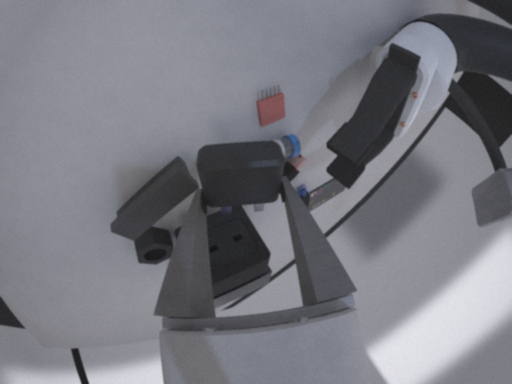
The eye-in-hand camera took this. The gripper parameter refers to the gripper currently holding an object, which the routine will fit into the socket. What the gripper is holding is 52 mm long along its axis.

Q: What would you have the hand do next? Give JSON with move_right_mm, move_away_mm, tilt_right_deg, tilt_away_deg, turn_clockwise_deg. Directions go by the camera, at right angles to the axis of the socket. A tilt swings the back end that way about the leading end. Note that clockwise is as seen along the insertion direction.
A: {"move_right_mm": -16.1, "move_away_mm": -5.5, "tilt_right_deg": 0, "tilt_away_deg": 0, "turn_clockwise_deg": -21}
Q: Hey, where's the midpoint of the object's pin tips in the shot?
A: (242, 210)
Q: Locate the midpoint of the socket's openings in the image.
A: (225, 243)
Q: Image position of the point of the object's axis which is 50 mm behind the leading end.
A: (240, 154)
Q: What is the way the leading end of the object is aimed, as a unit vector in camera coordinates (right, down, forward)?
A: [-0.02, 0.63, 0.78]
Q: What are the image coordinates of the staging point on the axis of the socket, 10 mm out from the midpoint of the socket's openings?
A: (224, 237)
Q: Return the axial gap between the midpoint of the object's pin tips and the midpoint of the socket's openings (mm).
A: 35 mm
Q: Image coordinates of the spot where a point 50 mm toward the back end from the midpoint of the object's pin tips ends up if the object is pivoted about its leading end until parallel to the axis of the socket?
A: (240, 154)
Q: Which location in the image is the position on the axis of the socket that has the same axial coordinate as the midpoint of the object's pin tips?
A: (219, 220)
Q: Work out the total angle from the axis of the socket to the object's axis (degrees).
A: 0 degrees
